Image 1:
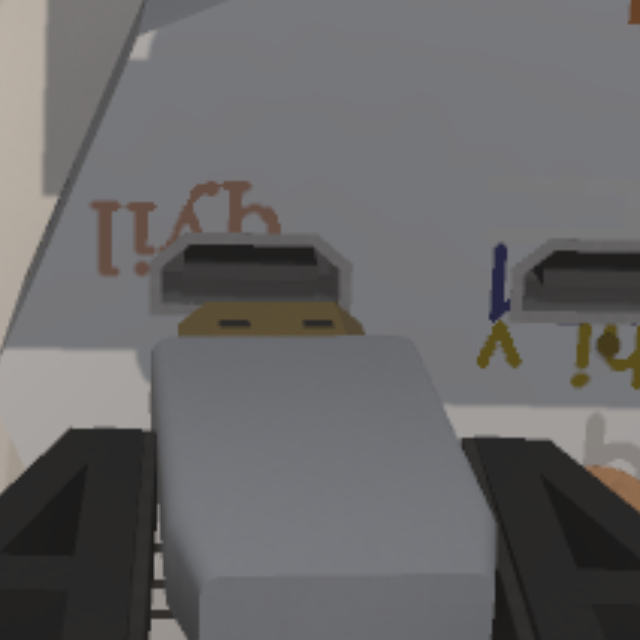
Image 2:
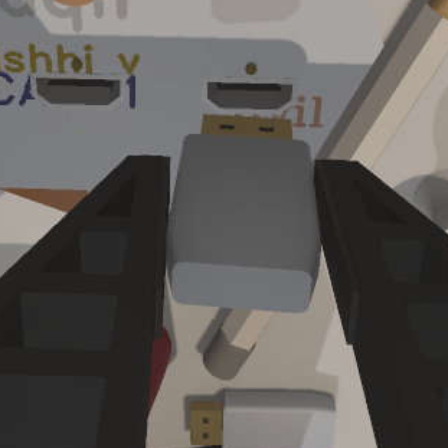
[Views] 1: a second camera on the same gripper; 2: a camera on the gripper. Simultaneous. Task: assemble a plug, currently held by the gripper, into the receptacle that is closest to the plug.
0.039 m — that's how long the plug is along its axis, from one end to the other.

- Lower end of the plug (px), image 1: (269, 328)
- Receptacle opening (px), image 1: (250, 275)
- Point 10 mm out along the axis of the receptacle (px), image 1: (254, 313)
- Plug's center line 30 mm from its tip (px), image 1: (322, 532)
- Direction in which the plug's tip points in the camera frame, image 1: [-0.05, -0.34, 0.94]
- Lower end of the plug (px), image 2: (246, 128)
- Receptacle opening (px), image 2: (249, 96)
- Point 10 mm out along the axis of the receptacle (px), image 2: (252, 126)
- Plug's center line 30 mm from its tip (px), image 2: (242, 239)
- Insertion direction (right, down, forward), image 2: [0.04, -0.46, 0.89]
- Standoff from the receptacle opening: 11.4 mm
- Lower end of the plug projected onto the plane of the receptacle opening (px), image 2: (243, 92)
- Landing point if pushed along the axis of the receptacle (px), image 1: (263, 282)
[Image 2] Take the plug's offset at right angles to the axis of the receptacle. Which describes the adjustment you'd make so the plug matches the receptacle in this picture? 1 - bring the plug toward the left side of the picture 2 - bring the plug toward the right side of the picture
2
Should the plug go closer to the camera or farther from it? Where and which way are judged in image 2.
Farther
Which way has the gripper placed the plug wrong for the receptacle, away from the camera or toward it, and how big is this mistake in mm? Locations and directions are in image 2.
Toward the camera, 0.8 mm.
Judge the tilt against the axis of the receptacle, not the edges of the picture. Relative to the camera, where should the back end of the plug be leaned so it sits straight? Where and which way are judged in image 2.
Away from the camera
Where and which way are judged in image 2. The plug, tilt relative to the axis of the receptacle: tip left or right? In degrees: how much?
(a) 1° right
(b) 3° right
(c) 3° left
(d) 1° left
b
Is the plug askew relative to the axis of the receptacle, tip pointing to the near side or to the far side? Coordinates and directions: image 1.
Near side
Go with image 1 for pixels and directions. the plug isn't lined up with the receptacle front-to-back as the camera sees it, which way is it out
back, away from the camera
